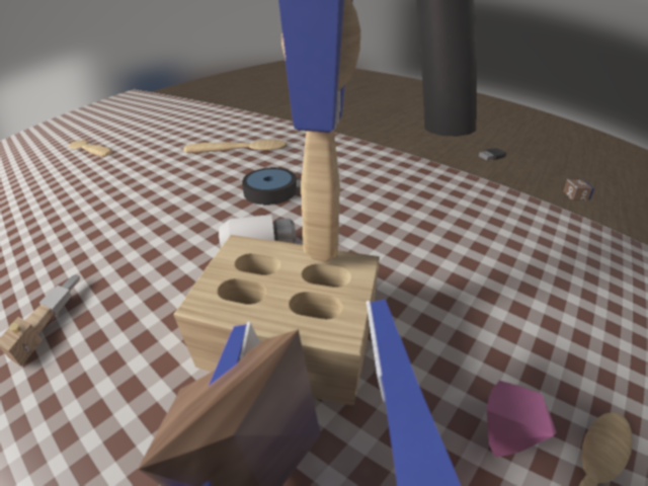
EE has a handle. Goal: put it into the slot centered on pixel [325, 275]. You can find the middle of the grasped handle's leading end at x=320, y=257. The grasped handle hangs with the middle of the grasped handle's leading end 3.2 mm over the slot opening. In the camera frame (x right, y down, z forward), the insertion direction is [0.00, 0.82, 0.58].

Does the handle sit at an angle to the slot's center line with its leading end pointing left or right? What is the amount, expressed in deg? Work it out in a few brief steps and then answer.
Leading end at x=320, y=257
50 mm back along its center line: x=320, y=154
If it were straight, that would be at x=320, y=154
The difference has a component of 0.0 px left
At about 2.63 px/mm, that's 0.0 / 2.63 = 0.0 mm
Its back end leans asin(0.0 / 50) = 0° that way
Answer: 0°
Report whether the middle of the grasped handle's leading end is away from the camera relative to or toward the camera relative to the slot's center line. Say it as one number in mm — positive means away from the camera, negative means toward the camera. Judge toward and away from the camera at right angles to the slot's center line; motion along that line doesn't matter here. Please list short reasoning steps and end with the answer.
Leading end at x=320, y=257, slot at x=325, y=275
Gap along the axis ≈ 3.2 mm
Pushed straight in, it lands at x=320, y=263
Its miss has a component of 12.1 px away from the camera
Scale that way ≈ 1.45 px/mm
Offset = 12.1 / 1.45 = 8.3 mm
Answer: 8.3
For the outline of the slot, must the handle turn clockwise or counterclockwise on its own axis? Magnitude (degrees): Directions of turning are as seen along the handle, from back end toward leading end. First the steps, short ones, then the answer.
Across its leading end, its midline runs from x=310, y=255 to x=330, y=259
Matched to the slot, that would run from x=310, y=256 to x=331, y=259
So it's rolled about 2° clockwise
Answer: Counterclockwise, 2°
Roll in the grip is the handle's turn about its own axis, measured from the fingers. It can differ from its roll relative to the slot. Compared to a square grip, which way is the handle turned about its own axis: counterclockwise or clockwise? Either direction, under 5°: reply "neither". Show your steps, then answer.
Across its leading end, its midline runs from x=310, y=255 to x=330, y=259
Square in the fingers, that would run from x=310, y=256 to x=331, y=259
So it's rolled about 2° clockwise
Answer: neither
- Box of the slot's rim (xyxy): [301, 263, 350, 287]
